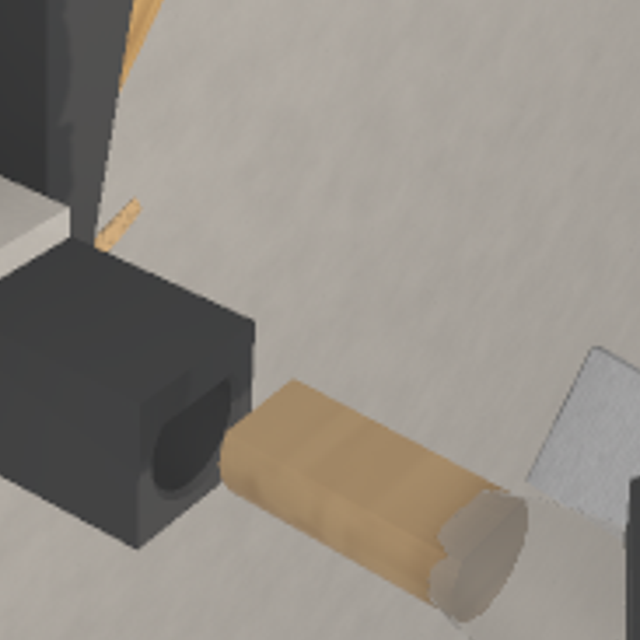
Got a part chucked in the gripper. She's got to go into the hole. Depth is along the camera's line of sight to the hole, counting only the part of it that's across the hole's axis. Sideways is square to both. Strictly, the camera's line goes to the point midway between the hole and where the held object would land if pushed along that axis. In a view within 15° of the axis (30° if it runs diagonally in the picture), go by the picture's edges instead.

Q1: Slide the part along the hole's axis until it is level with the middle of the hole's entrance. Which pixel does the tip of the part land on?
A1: (193, 399)
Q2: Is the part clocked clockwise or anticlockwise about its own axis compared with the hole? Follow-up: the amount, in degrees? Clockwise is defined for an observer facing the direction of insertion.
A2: 4.0 degrees anticlockwise
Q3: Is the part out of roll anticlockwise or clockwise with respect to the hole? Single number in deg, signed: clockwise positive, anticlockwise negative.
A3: -4.0
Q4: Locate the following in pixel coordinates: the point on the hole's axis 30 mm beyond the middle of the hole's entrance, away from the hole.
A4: (513, 592)
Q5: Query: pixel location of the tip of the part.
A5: (258, 431)
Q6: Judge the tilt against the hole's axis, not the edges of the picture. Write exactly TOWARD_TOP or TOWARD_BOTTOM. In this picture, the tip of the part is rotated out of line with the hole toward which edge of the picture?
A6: TOWARD_TOP
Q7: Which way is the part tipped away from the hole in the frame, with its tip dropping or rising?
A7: rising
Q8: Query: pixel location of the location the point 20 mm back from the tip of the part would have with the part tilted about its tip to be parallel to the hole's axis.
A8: (474, 538)
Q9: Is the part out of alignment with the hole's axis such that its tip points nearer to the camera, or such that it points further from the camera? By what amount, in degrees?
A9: 0.9 degrees further
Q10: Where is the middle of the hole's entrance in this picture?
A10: (197, 434)
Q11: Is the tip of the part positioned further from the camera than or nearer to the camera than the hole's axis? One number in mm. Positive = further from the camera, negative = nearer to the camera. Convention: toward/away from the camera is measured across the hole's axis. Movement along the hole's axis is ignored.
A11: -3
